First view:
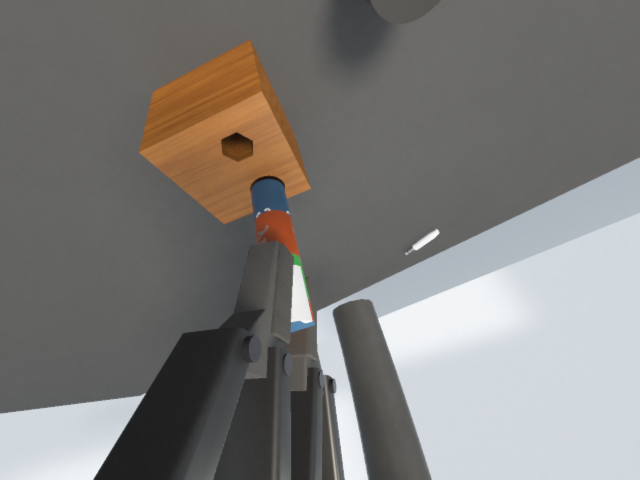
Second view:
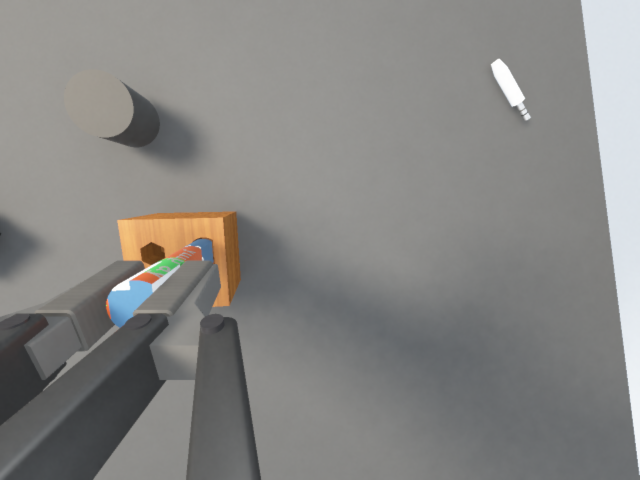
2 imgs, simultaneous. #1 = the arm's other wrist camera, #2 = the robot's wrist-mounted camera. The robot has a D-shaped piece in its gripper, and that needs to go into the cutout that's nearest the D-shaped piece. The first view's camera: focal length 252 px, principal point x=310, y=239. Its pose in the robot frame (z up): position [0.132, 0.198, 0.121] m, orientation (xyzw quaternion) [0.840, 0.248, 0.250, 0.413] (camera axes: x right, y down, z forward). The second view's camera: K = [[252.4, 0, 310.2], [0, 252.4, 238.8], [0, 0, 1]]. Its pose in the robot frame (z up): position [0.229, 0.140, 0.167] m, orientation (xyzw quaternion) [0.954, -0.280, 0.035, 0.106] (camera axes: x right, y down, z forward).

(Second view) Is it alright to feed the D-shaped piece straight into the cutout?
Yes. It's lined up and straight, so slide it straight in.
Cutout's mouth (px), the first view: x=267, y=189
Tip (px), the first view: x=268, y=192
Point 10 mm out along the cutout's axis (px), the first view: x=270, y=206
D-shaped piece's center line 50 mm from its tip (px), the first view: x=287, y=300
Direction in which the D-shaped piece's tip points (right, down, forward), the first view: [-0.22, -0.82, 0.54]
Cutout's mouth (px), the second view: x=204, y=252
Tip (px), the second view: x=203, y=253
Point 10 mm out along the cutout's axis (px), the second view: x=198, y=257
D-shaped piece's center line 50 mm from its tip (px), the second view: x=154, y=293
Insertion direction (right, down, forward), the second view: [-0.13, -0.18, 0.98]
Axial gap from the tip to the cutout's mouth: 1.6 mm
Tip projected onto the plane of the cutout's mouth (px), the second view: x=204, y=252
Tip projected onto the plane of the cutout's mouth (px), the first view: x=267, y=189
